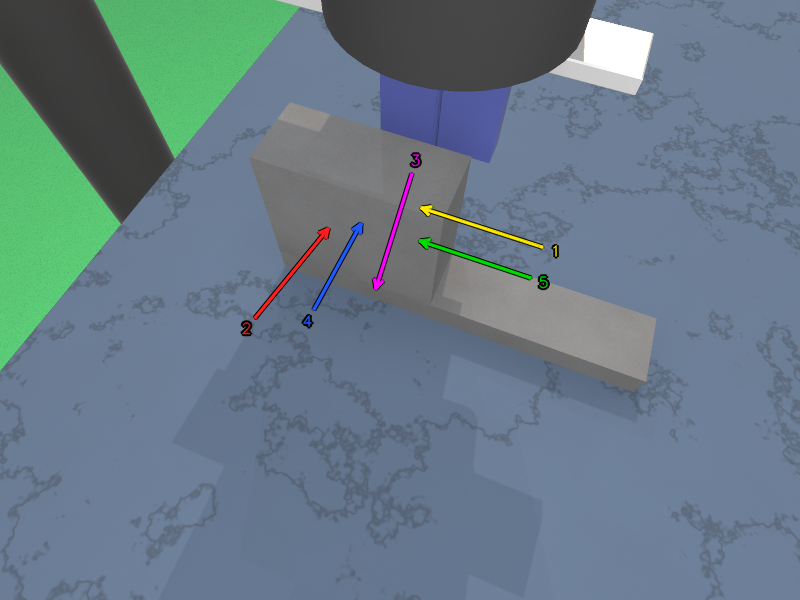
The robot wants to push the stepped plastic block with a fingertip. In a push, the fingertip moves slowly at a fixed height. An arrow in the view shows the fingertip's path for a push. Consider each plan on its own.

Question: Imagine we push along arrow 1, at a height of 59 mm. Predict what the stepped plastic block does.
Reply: It slides along with almost no turn.

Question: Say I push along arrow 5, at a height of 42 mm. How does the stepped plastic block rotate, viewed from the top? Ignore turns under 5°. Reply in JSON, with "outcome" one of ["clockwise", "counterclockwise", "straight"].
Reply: {"outcome": "straight"}
